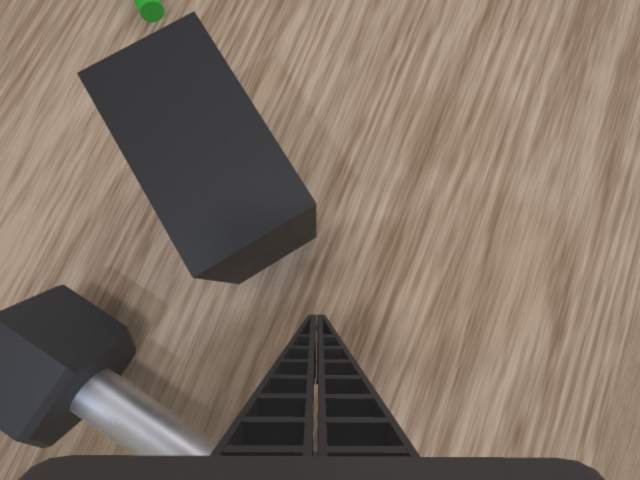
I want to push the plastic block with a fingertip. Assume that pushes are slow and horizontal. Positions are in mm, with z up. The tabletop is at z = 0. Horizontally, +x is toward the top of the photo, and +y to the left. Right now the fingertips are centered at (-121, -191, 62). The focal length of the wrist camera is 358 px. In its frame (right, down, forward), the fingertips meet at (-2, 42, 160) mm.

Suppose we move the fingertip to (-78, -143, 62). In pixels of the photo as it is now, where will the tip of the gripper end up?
(212, 238)

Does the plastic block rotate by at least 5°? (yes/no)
yes

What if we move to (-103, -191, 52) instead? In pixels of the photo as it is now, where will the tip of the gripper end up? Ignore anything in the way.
(316, 290)

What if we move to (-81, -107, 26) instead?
(165, 252)

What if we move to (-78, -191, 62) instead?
(316, 238)

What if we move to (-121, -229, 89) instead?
(416, 340)
